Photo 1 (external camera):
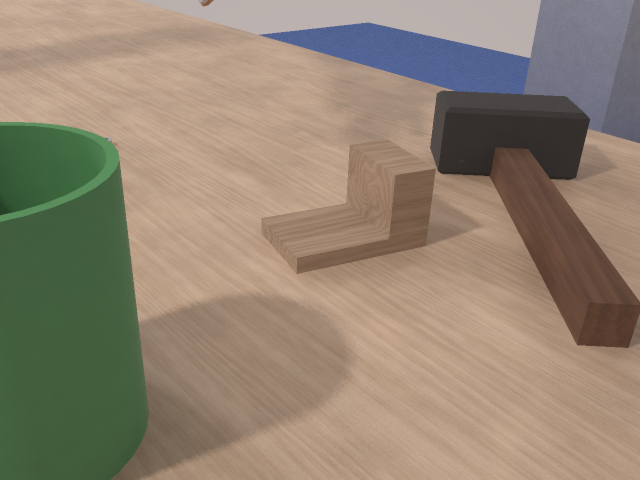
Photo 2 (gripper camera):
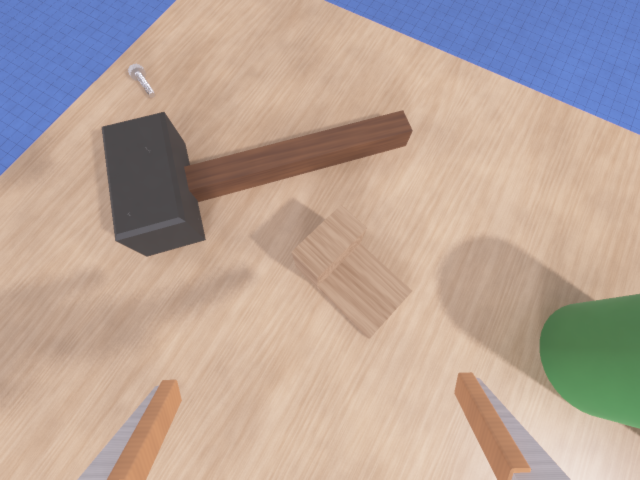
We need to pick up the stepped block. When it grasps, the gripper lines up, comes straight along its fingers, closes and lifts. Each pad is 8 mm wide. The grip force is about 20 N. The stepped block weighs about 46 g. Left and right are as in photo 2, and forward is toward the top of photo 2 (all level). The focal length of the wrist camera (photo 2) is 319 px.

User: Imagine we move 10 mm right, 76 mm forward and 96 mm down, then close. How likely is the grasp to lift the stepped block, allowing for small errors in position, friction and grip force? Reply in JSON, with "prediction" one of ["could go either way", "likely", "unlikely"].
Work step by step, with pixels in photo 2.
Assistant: Open fingertips: (262, 254) and (400, 251)
Their height above the table: 27 mm
Way in: clear.
The fingers overlap it by 26 mm from their tips.
Width at the pads: 41 mm
Once gripped, the pads press on it about 10° from head-on.
Weight: about 46 g
Center of mass: (339, 261)
The pads can hold that.
Answer: {"prediction": "likely"}

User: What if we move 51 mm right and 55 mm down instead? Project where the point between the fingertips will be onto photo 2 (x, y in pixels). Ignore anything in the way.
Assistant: (415, 372)

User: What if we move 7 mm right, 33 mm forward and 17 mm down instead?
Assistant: (333, 300)

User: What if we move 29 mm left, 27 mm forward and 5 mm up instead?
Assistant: (241, 307)

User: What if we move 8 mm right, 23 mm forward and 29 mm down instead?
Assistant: (335, 324)
